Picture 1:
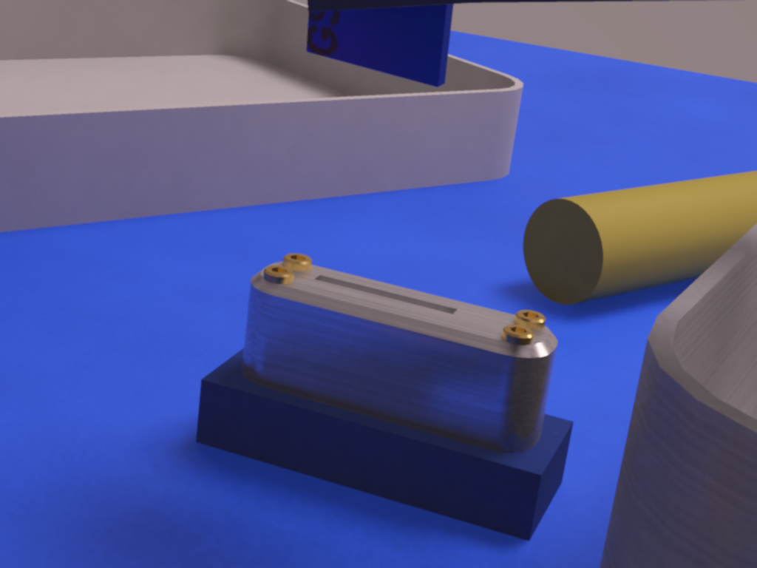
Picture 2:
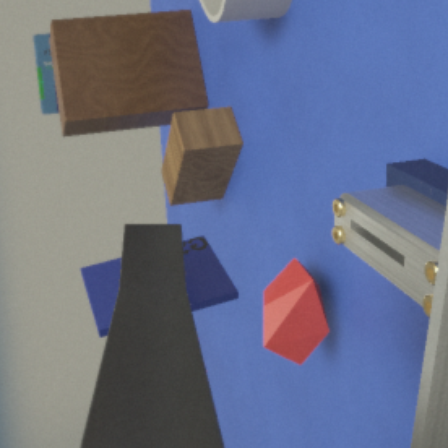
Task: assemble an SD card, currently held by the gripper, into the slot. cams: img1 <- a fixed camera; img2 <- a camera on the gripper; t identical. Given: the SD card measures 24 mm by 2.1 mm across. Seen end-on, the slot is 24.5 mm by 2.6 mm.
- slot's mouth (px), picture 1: (385, 294)
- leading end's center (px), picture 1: (374, 68)
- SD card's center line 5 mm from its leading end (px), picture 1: (376, 36)
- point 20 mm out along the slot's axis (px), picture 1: (400, 177)
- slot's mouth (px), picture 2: (375, 241)
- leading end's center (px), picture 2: (220, 264)
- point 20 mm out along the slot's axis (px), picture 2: (297, 253)
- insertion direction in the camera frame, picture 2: [0.97, -0.12, 0.21]
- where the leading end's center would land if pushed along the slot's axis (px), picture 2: (363, 242)
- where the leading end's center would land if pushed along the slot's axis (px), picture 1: (346, 290)
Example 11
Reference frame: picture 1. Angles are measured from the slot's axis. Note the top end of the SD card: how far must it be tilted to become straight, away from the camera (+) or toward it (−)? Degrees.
7°
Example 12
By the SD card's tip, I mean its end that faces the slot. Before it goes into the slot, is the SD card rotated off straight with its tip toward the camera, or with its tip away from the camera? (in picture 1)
It's rotated with its tip away from the camera.
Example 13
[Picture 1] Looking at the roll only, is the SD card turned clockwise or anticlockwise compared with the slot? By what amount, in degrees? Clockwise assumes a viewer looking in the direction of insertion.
clockwise, 10°
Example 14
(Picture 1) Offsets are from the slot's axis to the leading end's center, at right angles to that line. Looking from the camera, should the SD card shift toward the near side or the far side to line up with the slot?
Far side
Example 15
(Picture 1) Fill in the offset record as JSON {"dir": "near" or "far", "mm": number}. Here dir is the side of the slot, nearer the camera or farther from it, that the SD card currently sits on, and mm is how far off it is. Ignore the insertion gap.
{"dir": "near", "mm": 0.7}
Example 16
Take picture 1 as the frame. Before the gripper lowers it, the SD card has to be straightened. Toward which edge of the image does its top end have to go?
Right
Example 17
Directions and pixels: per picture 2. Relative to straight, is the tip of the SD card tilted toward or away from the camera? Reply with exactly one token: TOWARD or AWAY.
TOWARD
